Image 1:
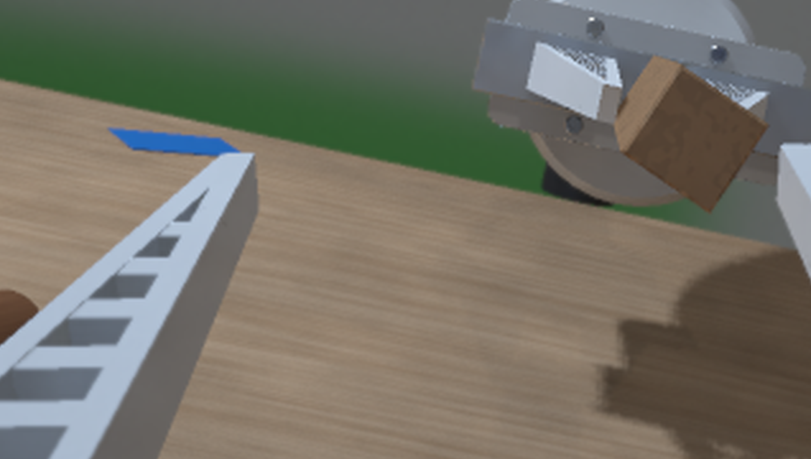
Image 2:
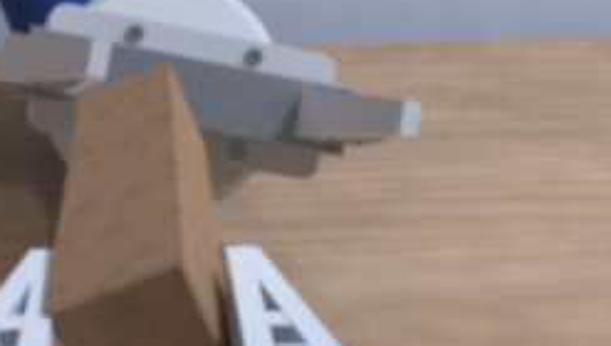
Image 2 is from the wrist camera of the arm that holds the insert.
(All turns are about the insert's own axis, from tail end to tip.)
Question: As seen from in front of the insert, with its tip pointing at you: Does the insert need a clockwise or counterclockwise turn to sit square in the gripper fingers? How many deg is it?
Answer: counterclockwise, 22°

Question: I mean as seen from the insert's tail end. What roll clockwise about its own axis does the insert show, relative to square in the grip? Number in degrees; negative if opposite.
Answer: -22

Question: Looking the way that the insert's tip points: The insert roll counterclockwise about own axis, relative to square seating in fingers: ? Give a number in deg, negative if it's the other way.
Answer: 22

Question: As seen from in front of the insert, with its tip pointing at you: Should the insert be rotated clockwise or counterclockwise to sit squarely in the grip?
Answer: counterclockwise
